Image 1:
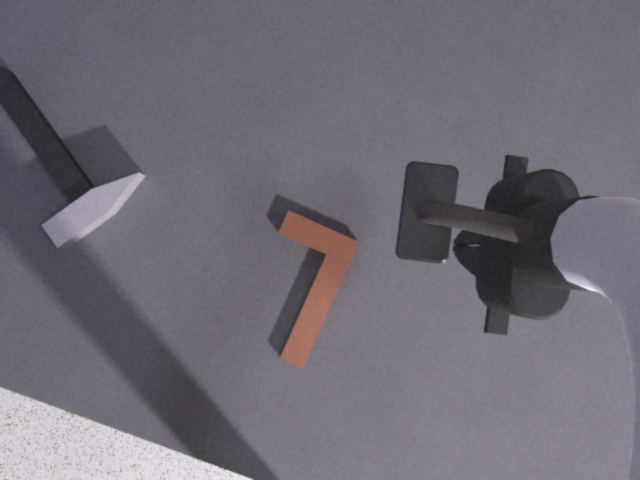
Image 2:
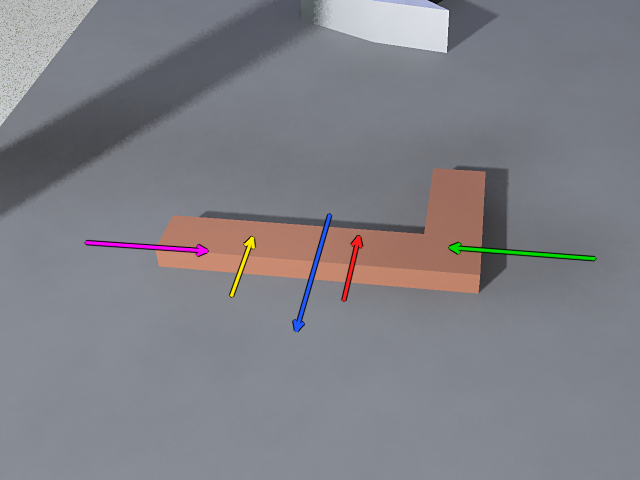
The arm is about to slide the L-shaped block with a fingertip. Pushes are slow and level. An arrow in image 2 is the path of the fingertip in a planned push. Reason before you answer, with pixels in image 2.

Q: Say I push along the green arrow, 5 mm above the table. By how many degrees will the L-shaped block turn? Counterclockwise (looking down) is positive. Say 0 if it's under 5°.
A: Center of mass: [357, 240]
Path: [594, 258] to [450, 247]
The line of the push goes through the center of mass.
That leaves almost no lever to turn it.
Answer: 0
